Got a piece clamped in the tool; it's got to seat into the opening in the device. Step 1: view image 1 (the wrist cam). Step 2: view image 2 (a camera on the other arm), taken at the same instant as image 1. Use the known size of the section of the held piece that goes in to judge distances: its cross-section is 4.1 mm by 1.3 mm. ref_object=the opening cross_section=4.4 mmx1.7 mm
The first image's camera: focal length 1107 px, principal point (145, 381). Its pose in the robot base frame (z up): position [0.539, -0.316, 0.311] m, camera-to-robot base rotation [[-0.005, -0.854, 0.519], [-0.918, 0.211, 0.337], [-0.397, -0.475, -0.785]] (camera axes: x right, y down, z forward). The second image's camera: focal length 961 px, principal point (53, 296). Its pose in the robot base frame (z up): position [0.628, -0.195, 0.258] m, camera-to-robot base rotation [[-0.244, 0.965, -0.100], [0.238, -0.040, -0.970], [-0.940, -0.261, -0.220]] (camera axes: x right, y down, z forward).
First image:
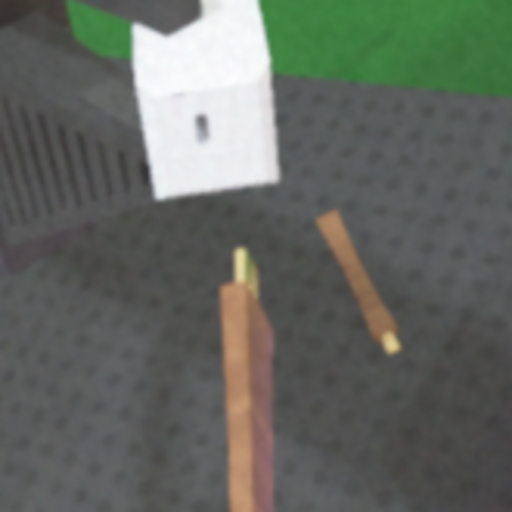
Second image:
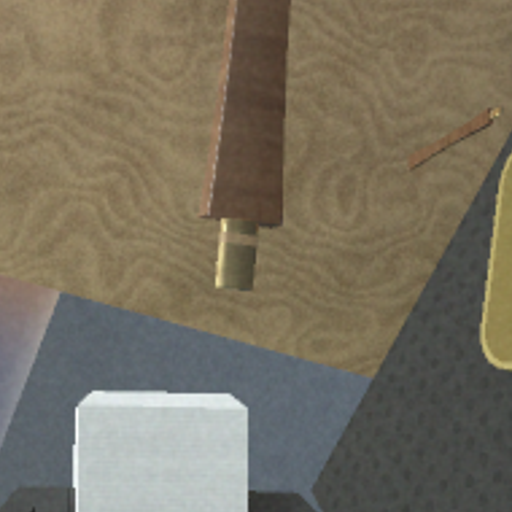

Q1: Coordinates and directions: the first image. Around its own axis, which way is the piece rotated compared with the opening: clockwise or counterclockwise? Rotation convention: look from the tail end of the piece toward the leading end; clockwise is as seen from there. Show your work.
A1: Across its leading end, its midline runs from (239, 263) to (251, 259)
Matched to the opening, that would run from (239, 262) to (251, 261)
So it's rolled about 15° counterclockwise
Answer: counterclockwise
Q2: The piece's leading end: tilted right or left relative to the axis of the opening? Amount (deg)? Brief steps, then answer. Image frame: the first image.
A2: Leading end at (245, 261)
30 mm back along its center line: (252, 492)
If it were straight, that would be at (276, 473)
The difference has a component of 26.1 px left
At about 11.05 px/mm, that's 26.1 / 11.05 = 2.4 mm
Its tail end leans asin(2.4 / 30) = 5° that way, so its leading end points right
Answer: right, 5°
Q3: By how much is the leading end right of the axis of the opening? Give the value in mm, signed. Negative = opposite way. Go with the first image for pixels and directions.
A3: 2.8
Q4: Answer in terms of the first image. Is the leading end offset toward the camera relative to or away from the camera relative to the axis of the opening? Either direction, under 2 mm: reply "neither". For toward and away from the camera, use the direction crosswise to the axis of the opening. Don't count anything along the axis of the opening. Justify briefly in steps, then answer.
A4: The first image: leading end at (245, 261), opening at (202, 130)
The second image: leading end at (234, 289), opening at (141, 395)
Let g be the gap along the axis, d the offset away from the first image's camera, and s the offset to the right in the first image
s ≈ 2.8 mm
In the first image it looks 14.5 mm out along the axis: 0.54 g + 0.84 d - 0.02 s = 14.5
In the second image it looks 11.2 mm out along the axis: 1.0 g - 0.01 d - 0.06 s = 11.2
Solving: g = 11.5 mm, d = 10.0 mm
Answer: away
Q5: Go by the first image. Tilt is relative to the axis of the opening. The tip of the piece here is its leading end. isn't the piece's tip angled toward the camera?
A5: yes
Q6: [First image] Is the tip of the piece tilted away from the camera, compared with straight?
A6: No
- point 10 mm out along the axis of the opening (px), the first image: (208, 183)
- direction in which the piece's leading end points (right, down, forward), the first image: [0.04, -0.77, 0.63]
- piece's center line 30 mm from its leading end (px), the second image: (258, 12)
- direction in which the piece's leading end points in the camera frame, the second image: [-0.10, 0.99, -0.08]
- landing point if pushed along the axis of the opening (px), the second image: (235, 399)
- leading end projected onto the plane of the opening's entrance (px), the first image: (236, 198)
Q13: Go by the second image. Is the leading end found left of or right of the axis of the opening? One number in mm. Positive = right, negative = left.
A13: 9.4
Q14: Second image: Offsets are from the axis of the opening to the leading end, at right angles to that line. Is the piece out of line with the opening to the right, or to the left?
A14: right
